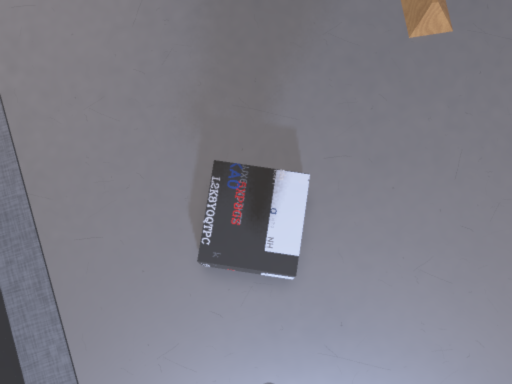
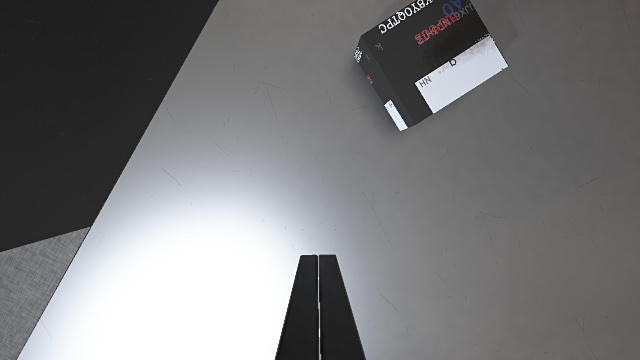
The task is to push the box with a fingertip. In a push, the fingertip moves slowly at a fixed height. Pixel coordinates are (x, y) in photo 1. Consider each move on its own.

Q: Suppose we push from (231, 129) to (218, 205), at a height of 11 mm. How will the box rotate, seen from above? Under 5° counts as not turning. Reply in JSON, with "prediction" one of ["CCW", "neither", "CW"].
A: {"prediction": "CCW"}

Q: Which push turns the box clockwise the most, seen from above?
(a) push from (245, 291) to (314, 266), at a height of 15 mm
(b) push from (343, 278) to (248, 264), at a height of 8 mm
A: (b)

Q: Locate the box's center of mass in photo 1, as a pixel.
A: (254, 221)

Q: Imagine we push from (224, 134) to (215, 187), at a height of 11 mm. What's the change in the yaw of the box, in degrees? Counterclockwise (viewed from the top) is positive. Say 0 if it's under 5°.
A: 22

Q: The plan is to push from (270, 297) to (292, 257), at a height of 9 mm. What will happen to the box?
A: It slides, and turns counterclockwise by about 20° (seen from above).

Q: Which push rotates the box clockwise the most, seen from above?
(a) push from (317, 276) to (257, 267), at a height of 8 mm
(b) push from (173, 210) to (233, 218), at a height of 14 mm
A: (a)
